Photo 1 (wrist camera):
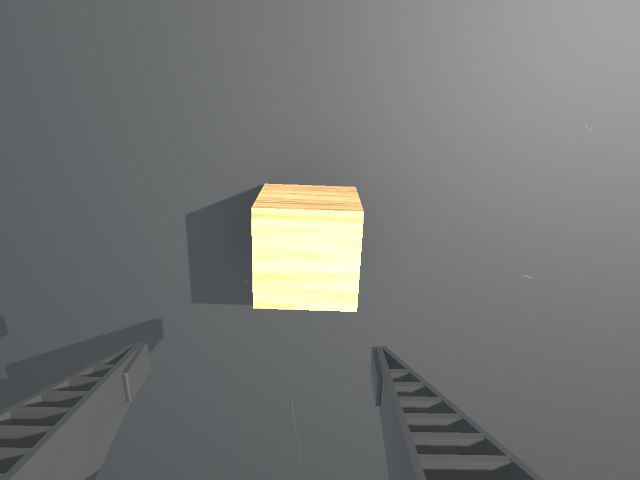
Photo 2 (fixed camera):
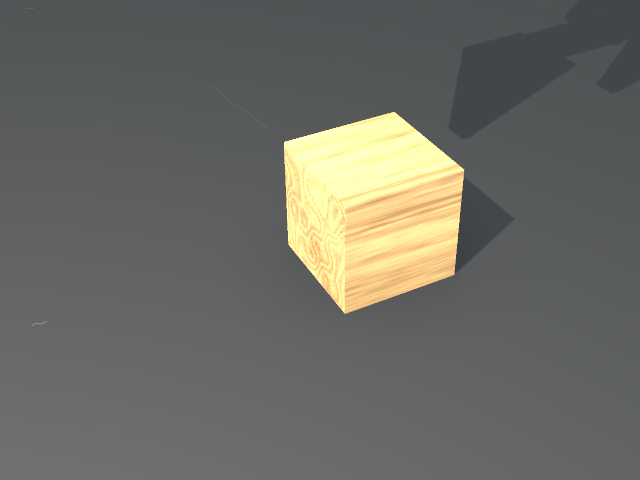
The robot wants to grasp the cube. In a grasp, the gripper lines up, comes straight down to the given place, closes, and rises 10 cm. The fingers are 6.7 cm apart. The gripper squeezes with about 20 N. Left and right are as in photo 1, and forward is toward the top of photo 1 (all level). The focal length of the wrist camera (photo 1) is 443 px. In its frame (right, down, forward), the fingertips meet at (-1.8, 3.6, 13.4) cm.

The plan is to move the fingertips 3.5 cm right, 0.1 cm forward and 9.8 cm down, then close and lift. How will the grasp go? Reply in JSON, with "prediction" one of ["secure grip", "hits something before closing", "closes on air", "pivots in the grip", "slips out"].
{"prediction": "hits something before closing"}
